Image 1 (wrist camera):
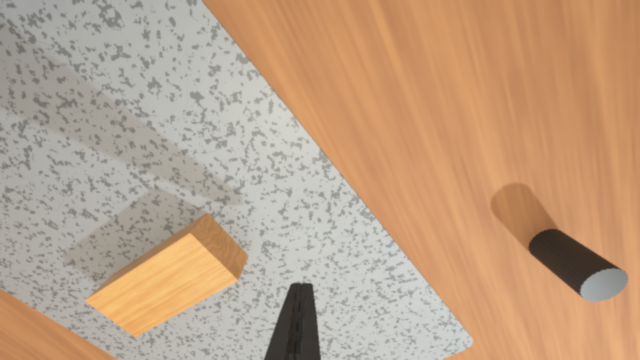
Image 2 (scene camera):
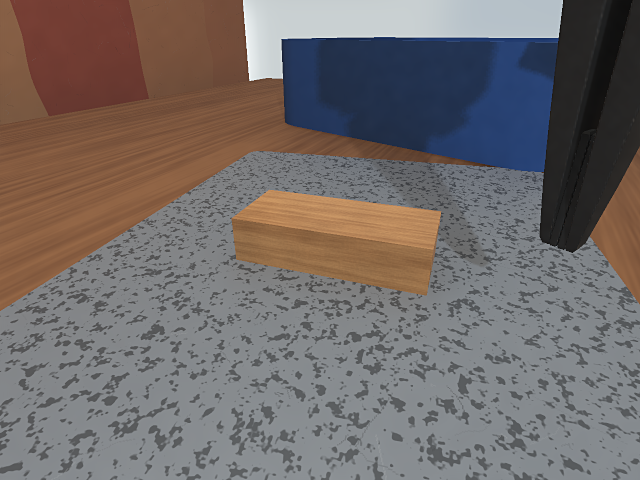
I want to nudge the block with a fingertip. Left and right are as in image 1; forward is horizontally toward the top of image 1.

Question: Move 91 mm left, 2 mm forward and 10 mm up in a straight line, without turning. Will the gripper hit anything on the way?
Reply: No.
